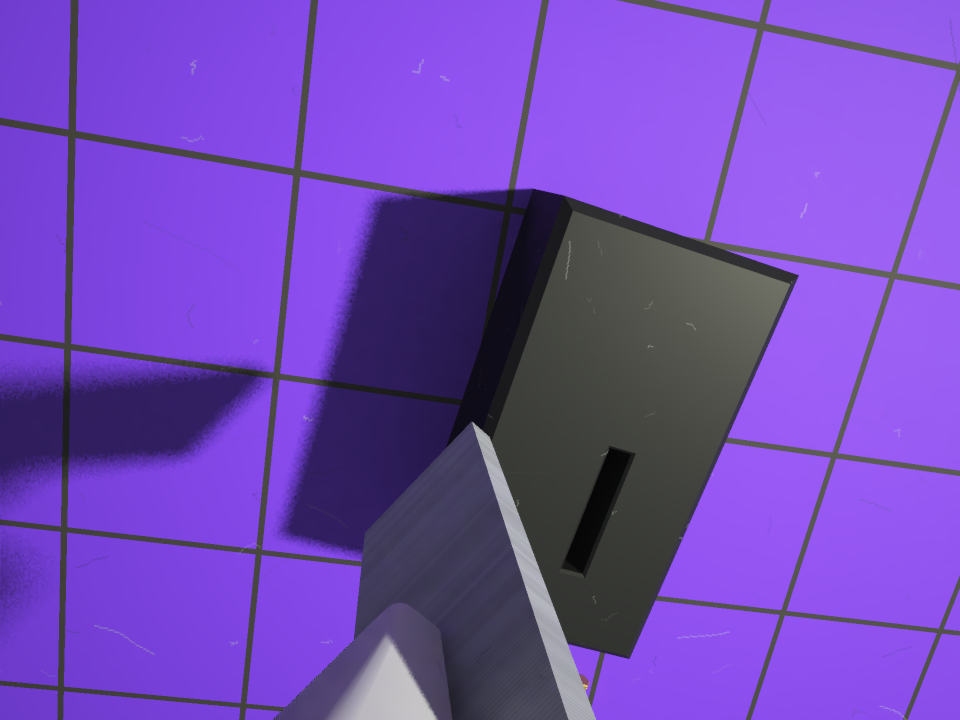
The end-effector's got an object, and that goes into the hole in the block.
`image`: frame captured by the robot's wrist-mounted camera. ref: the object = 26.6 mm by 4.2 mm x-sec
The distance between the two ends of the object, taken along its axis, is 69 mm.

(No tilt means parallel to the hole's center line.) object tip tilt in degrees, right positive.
-4

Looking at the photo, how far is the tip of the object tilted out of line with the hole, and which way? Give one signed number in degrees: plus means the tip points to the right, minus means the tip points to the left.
-4°

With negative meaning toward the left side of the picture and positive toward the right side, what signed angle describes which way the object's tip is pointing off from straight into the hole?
-4°

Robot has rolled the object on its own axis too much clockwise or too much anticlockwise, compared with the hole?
clockwise

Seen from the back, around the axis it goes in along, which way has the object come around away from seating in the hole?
Clockwise

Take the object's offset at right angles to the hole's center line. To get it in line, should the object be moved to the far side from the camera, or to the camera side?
To the far side from the camera, 20 mm.

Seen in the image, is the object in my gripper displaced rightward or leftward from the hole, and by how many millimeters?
Leftward, 29 mm

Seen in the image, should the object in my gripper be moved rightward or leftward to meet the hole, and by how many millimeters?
Rightward, 29 mm

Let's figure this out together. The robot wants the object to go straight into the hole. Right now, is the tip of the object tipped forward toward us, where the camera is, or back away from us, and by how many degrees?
Back away from us, 2 degrees.

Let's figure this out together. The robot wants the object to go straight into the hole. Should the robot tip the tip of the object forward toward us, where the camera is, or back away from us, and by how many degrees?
Forward toward us, 2 degrees.

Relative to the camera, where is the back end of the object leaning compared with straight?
Toward the camera
